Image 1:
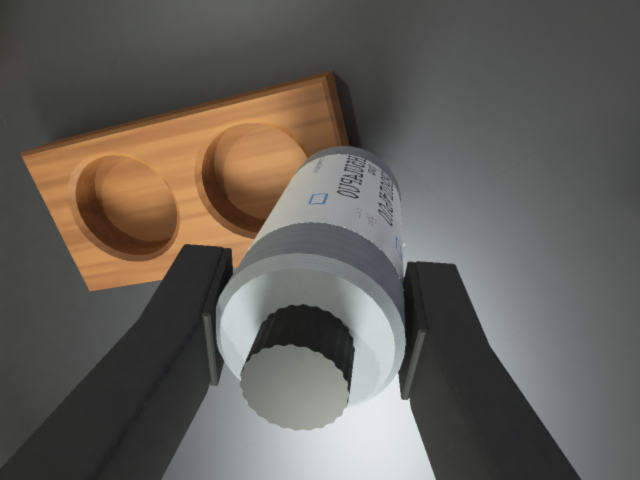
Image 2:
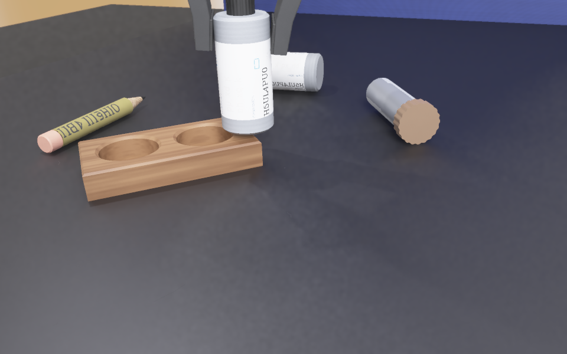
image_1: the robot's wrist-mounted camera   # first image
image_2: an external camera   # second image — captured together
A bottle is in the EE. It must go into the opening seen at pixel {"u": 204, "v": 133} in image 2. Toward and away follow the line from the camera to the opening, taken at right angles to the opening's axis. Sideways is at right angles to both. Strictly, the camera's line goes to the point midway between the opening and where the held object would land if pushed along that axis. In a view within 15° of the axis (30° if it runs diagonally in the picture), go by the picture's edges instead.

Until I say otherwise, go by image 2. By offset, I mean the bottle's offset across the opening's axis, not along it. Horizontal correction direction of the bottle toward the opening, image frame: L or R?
L
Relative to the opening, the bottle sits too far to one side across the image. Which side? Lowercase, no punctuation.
right
